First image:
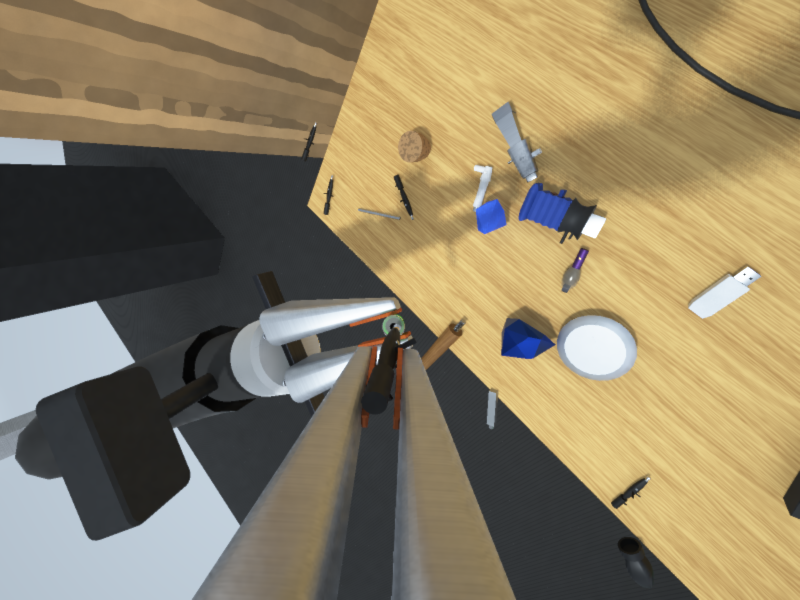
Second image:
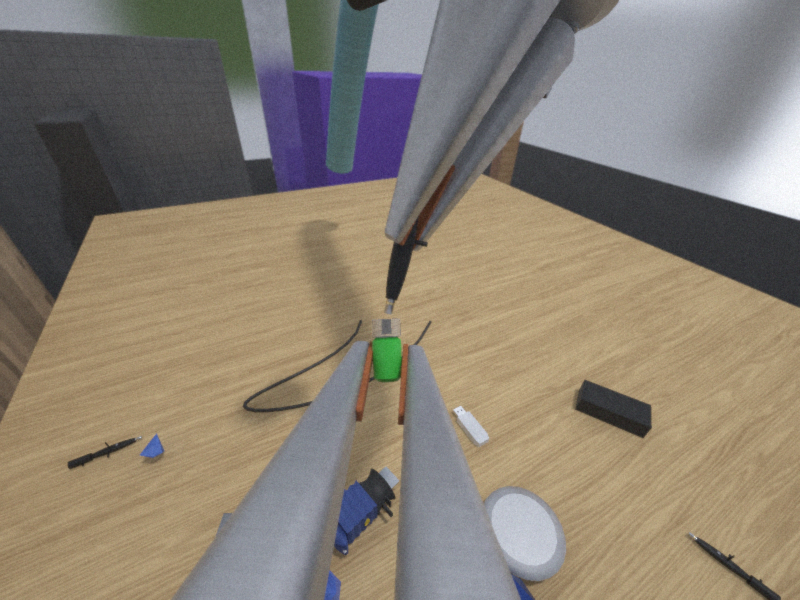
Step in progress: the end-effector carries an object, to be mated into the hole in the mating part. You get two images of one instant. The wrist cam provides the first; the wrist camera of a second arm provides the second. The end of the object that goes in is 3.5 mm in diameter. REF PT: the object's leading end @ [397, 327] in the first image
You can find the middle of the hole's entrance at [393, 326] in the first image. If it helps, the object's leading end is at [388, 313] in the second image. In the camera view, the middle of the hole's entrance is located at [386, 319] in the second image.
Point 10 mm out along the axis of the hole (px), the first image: [393, 328]
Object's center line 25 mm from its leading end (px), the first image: [390, 349]
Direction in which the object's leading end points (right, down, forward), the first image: [0.11, -0.30, 0.95]
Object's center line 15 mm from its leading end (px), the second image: [396, 276]
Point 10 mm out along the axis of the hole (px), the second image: [385, 293]
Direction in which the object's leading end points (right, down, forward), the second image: [-0.22, 0.96, 0.15]
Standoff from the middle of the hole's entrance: 2 mm
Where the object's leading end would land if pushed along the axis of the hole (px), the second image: [388, 319]
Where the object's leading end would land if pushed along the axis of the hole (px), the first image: [397, 327]
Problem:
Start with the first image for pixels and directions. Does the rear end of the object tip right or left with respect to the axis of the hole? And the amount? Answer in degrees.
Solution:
6 deg left
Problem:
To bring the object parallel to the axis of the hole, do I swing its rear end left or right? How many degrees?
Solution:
6 deg right
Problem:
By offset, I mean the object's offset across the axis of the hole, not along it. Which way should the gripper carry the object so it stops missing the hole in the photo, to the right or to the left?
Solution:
It should carry it to the left.
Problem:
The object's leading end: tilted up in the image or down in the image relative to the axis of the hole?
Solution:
Up
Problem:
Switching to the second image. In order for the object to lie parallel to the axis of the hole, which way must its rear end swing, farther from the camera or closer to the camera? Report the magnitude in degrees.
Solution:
13 deg farther
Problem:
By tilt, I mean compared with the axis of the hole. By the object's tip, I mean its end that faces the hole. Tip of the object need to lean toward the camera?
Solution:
Yes
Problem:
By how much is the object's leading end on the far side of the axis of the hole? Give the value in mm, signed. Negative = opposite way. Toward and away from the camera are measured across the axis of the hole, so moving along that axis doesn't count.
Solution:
+2
